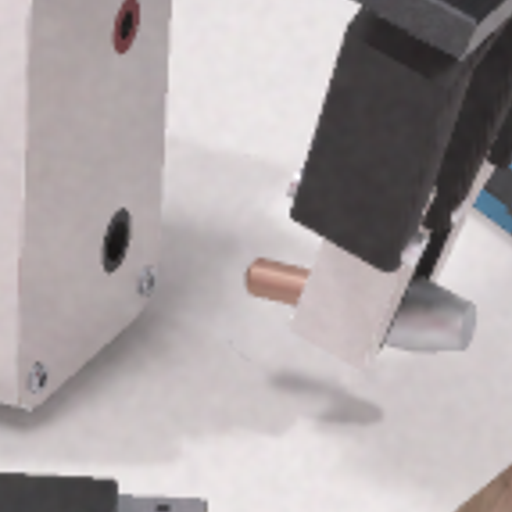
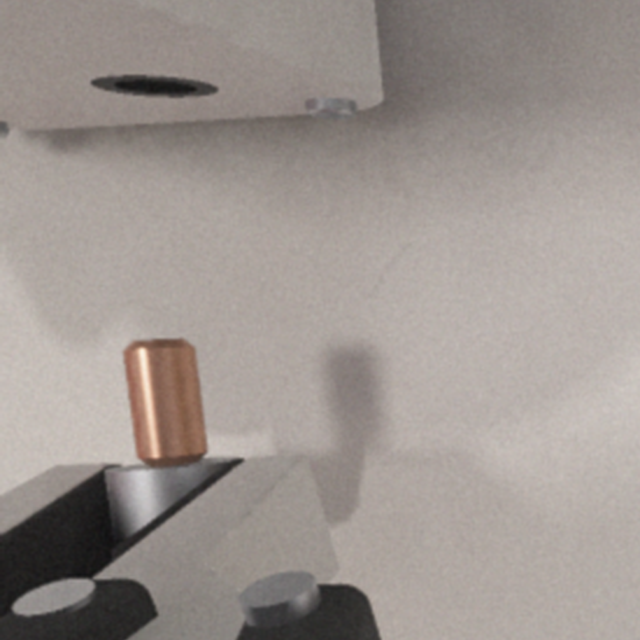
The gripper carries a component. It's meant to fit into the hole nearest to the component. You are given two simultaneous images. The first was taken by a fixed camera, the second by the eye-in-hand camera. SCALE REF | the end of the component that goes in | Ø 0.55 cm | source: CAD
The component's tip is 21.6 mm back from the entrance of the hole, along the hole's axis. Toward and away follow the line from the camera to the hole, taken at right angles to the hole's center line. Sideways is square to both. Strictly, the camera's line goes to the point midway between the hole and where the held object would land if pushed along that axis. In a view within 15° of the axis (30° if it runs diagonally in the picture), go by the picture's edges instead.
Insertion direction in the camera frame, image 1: [-0.93, -0.19, 0.32]
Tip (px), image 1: (250, 275)
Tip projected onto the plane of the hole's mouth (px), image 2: (129, 86)
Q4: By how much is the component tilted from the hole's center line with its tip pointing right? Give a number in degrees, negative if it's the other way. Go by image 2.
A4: -1
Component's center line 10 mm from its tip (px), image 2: (172, 452)
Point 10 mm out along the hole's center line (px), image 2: (169, 204)
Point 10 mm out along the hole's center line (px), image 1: (180, 256)
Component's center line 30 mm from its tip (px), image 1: (449, 322)
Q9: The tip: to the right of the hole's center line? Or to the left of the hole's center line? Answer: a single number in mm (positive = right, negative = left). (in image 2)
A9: -2
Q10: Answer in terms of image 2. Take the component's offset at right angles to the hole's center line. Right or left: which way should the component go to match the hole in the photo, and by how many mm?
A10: Right, 2 mm
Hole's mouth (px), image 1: (116, 240)
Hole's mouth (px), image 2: (156, 86)
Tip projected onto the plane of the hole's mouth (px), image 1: (110, 241)
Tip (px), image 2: (158, 339)
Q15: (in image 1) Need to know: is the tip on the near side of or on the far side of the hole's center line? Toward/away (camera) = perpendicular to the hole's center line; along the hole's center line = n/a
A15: Near side
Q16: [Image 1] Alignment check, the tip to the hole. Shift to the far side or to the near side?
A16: Far side
